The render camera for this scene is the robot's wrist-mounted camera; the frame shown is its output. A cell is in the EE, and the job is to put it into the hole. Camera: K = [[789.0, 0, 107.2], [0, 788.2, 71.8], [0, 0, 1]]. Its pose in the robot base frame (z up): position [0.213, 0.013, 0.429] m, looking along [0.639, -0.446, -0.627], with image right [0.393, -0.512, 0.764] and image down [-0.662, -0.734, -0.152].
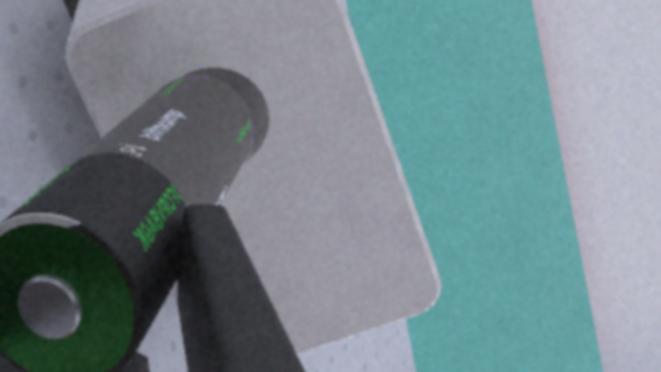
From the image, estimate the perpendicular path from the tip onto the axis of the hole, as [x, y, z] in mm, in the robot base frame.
[0.1, -4.2, 1.8]
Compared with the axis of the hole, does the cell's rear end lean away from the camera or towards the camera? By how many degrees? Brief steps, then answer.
Tip at (199, 127)
50 mm back along its center line: (112, 231)
If it were straight, that would be at (229, 270)
The difference has a component of 52.3 px towards the camera
At about 6.71 px/mm, that's 52.3 / 6.71 = 7.8 mm
Its rear end leans asin(7.8 / 50) = 9° that way, so its tip points away from the camera
Final answer: Towards, 9°
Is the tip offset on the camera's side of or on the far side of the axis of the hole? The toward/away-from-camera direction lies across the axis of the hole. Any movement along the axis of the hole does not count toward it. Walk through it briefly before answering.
Tip at (199, 127), hole at (212, 121)
Gap along the axis ≈ 10.4 mm
Pushed straight in, it lands at (195, 108)
Its miss has a component of 16.5 px towards the camera
Scale that way ≈ 4.56 px/mm
Offset = 16.5 / 4.56 = 3.6 mm
Final answer: Camera's side
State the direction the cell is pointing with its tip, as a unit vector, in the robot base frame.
[0.86, -0.43, -0.29]
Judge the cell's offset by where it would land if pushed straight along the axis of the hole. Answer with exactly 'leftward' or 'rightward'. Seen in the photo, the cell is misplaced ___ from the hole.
leftward
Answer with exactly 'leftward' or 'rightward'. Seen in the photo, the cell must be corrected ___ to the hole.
rightward
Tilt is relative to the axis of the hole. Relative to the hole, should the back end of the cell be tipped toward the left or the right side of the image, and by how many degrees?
Toward the right side, 16 degrees
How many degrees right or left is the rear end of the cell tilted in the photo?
16° left.
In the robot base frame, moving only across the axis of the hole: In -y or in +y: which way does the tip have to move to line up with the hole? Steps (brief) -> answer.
Move right ≈ 2.7 mm, along [0.47, -0.28, 0.84]
Move away from the camera ≈ 3.6 mm, along [-0.33, -0.94, -0.13]
y: 2.7 × -0.28 + 3.6 × -0.94 = -4.1 mm
Final answer: -y
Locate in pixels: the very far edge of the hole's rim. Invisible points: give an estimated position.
(223, 172)
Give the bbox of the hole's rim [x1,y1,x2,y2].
[154, 67, 269, 173]
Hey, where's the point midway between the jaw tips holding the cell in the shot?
(86, 252)
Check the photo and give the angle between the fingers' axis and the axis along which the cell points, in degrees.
21°
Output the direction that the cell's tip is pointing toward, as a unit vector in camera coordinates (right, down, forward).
[0.34, -0.21, 0.92]
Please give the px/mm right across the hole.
4.9
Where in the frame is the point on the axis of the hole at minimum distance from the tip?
(217, 141)
